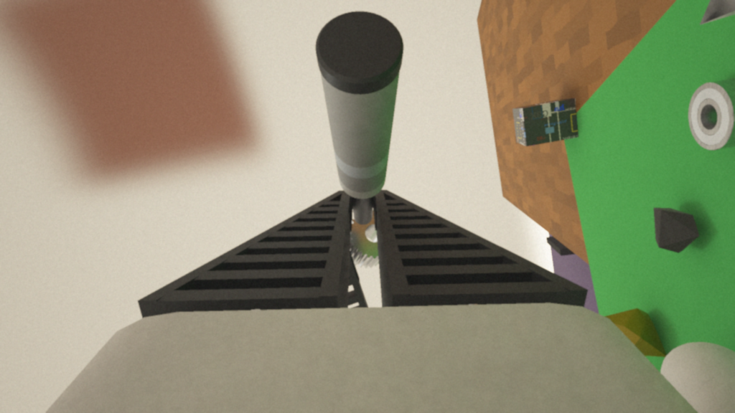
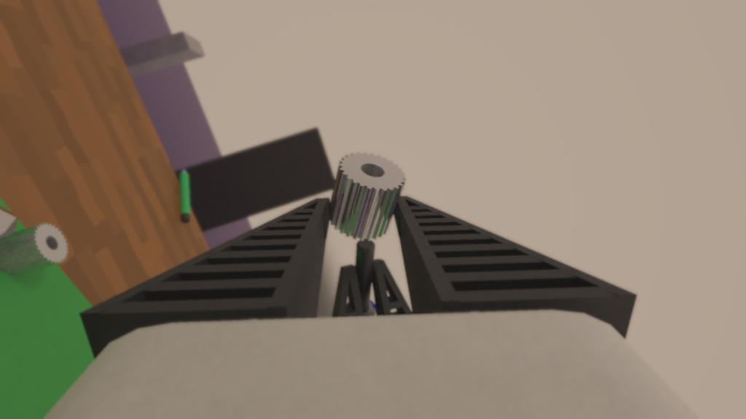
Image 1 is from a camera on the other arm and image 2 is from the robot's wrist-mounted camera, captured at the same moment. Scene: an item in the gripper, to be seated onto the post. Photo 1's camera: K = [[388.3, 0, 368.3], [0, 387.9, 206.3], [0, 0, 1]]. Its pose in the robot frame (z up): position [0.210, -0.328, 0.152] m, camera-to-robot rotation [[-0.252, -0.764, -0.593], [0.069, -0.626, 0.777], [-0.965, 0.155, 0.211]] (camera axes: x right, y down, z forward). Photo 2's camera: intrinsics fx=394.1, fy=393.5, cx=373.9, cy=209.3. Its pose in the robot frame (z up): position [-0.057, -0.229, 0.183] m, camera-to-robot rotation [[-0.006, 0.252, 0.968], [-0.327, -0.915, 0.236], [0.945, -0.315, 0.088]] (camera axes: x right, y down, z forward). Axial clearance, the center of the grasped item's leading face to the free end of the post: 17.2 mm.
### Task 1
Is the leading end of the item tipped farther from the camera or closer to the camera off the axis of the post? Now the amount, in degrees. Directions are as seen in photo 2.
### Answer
1.8 degrees closer

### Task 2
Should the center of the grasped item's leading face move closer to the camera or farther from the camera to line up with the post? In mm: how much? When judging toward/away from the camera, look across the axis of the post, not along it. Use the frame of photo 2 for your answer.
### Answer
4.8 mm farther

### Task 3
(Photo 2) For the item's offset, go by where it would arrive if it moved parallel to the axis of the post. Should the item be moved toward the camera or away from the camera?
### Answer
away from the camera

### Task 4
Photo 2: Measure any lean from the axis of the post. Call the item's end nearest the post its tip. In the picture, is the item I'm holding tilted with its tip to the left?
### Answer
Yes

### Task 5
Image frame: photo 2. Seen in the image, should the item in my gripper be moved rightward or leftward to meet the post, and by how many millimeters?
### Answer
Rightward, 3.6 mm

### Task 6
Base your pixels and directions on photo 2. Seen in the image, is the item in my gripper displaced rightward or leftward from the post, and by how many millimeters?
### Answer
Leftward, 3.6 mm
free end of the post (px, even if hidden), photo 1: (363, 216)
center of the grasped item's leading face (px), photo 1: (374, 233)
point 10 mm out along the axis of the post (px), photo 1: (363, 222)
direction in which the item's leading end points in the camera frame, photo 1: [0.18, -0.34, -0.92]
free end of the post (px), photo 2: (365, 243)
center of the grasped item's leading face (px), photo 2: (358, 219)
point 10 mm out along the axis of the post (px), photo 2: (367, 225)
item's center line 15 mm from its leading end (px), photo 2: (367, 188)
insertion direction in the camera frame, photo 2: [-0.07, 0.78, 0.62]
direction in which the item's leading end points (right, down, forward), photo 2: [-0.24, 0.77, 0.58]
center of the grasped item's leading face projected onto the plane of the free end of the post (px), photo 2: (356, 250)
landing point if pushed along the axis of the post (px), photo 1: (375, 223)
